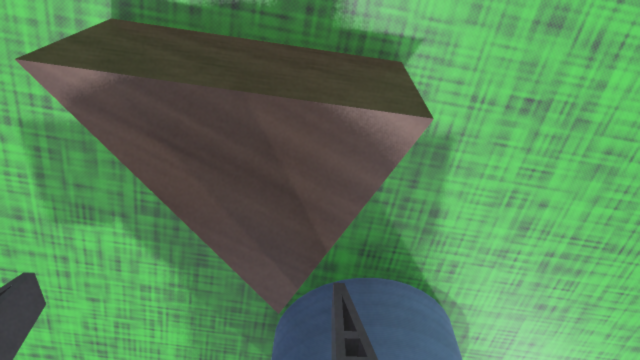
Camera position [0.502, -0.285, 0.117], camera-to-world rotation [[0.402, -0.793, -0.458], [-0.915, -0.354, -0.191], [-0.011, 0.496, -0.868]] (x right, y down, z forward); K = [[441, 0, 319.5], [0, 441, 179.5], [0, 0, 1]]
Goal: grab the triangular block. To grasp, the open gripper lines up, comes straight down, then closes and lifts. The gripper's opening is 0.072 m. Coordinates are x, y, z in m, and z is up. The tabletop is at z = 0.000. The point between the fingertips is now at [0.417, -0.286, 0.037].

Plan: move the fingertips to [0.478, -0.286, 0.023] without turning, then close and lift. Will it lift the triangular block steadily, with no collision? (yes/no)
no
